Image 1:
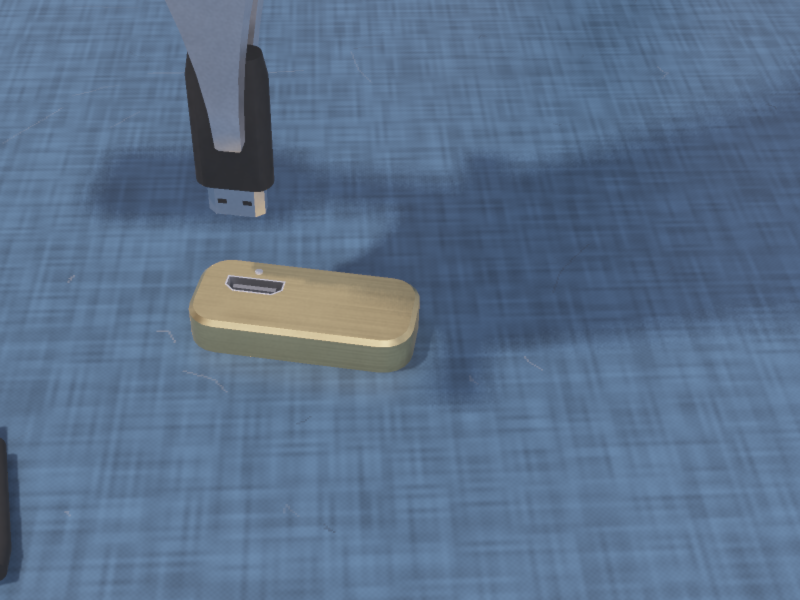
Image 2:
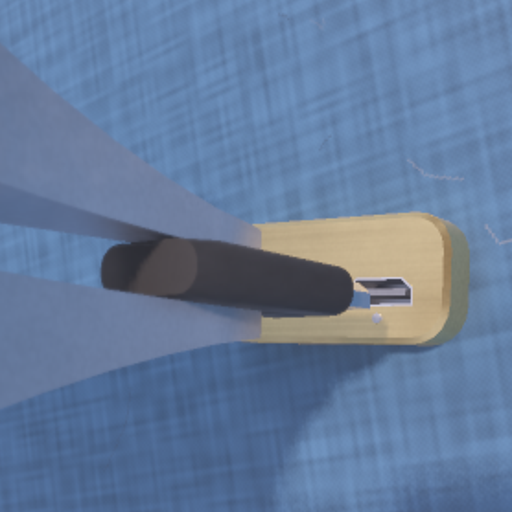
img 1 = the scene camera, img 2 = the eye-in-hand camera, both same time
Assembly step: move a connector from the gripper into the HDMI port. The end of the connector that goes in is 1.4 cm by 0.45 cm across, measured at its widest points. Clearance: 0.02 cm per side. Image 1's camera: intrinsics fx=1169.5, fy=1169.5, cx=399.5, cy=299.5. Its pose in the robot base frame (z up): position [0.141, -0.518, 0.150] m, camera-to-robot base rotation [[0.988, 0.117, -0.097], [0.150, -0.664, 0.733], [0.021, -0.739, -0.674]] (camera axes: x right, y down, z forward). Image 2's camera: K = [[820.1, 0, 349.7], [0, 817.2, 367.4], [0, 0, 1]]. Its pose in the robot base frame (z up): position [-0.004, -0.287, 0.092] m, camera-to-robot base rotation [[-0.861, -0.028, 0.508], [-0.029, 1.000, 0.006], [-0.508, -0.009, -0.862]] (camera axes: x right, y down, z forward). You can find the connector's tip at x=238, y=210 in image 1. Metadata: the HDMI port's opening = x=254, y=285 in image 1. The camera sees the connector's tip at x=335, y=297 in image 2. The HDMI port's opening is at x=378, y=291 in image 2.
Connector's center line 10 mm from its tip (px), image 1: x=235, y=177
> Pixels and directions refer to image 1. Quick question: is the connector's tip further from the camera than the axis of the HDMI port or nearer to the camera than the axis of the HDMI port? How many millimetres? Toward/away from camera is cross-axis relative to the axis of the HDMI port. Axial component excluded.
3.8 mm further
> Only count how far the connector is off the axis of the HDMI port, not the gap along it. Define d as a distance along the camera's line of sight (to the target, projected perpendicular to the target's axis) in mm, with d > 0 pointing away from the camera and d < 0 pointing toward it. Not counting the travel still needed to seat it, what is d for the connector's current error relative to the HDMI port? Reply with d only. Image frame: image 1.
3.8
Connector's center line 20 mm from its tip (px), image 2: x=265, y=286
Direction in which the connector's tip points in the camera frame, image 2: [0.51, 0.01, 0.86]
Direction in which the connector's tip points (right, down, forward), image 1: [-0.03, 0.74, 0.67]
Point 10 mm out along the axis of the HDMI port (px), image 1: x=251, y=255
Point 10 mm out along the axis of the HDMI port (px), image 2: x=352, y=287
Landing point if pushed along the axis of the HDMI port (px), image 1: x=244, y=276
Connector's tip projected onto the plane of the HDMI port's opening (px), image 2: x=393, y=306
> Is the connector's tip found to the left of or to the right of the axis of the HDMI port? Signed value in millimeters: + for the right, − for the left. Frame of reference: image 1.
-2.4
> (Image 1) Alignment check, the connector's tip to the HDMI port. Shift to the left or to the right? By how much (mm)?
2.4 mm right
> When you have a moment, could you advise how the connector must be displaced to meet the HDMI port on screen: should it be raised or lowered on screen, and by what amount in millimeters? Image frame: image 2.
Raised, 2.4 mm
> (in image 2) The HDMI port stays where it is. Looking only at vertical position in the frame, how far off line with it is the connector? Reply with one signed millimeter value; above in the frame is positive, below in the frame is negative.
-2.4 mm
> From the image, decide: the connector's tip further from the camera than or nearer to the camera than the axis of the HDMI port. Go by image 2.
Nearer
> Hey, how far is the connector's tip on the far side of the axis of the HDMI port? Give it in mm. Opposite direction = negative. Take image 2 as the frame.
-3.9
